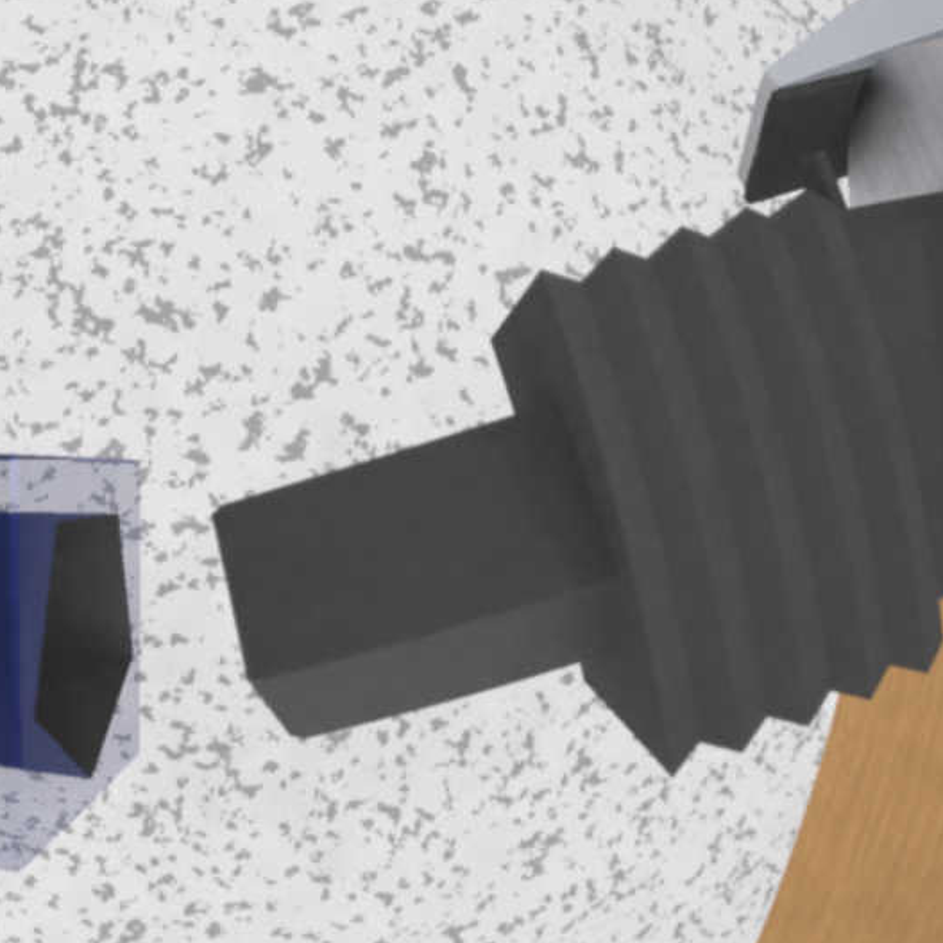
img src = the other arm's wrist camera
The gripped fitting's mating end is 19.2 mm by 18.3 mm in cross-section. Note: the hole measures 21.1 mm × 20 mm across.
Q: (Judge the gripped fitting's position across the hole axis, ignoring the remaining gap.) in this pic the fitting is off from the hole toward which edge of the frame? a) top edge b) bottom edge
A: a
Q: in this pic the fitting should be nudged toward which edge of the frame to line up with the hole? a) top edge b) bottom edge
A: b
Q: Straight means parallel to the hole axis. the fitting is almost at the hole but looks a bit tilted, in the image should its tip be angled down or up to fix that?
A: its tip should be angled up.
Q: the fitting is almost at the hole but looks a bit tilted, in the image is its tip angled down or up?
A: its tip is angled down.
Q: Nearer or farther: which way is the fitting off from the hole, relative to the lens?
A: Farther
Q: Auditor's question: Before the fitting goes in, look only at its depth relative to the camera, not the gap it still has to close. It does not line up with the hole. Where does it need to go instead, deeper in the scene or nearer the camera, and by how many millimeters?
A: Nearer the camera, 2.3 mm
